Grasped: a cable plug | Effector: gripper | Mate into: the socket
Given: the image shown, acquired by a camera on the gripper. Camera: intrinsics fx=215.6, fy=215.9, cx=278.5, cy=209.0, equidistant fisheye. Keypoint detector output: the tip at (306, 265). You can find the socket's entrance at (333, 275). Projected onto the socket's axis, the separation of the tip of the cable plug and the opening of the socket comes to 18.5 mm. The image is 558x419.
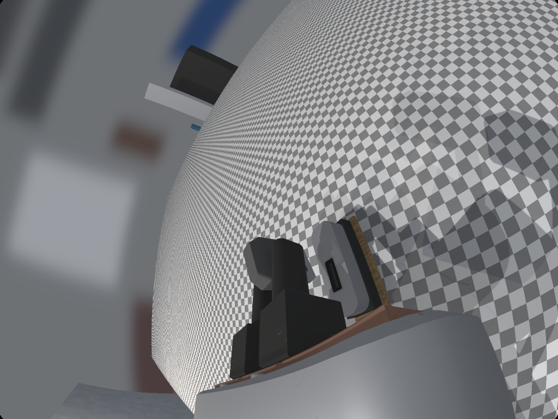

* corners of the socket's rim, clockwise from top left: (324, 262), (332, 257), (342, 288), (333, 293)
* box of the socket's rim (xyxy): [324, 257, 342, 293]
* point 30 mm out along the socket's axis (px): (295, 273)
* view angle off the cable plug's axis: 48 degrees
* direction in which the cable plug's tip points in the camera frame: [0.82, 0.20, 0.54]
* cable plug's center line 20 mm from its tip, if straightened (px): (278, 263)

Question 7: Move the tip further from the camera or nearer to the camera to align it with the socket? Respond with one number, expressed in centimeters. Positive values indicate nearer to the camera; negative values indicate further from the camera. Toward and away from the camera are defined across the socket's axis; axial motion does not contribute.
0.50

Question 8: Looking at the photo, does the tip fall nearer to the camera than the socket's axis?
no

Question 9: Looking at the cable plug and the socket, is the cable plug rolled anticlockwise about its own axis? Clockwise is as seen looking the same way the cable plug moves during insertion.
yes

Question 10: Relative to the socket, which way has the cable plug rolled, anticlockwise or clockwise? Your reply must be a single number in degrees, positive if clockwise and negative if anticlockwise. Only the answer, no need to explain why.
-10
